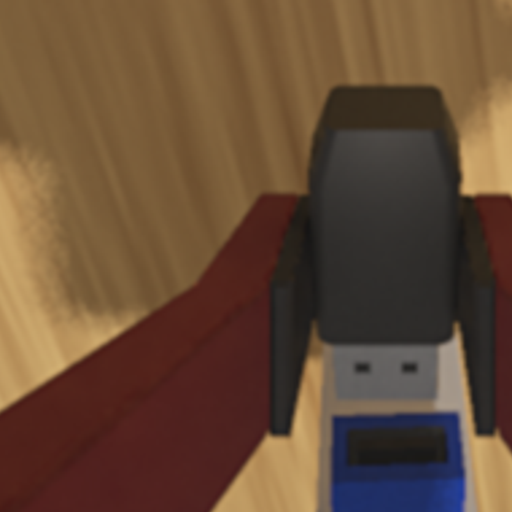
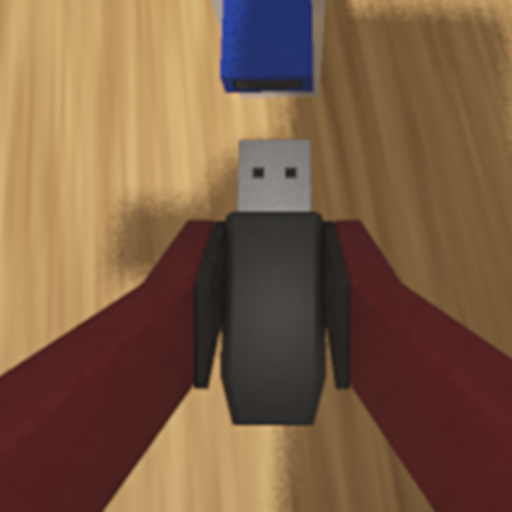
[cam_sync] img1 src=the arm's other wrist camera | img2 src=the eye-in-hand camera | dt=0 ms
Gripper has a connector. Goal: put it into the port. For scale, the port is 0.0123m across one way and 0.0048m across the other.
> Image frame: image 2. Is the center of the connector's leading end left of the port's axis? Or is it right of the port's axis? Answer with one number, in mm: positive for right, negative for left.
1
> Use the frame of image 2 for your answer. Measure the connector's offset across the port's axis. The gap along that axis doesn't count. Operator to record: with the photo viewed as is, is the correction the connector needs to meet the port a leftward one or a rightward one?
Leftward
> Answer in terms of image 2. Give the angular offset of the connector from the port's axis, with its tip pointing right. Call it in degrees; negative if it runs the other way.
0.1
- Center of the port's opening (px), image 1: (397, 445)
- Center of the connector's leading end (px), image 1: (386, 384)
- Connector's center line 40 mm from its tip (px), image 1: (385, 109)
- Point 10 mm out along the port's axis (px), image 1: (397, 389)
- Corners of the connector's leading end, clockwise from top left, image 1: (336, 367), (436, 367), (438, 402), (334, 402)
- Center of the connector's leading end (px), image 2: (274, 142)
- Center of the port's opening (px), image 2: (267, 84)
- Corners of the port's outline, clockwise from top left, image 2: (231, 80), (302, 79), (303, 89), (234, 89)
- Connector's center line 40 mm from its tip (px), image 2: (273, 419)
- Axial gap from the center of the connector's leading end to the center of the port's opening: 10 mm
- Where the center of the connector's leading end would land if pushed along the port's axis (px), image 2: (275, 86)
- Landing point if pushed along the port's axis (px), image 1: (386, 440)
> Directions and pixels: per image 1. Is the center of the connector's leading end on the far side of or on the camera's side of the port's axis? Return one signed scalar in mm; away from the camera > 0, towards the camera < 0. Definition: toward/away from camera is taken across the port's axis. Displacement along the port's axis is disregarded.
1
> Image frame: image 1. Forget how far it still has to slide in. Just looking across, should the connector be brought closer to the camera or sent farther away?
closer
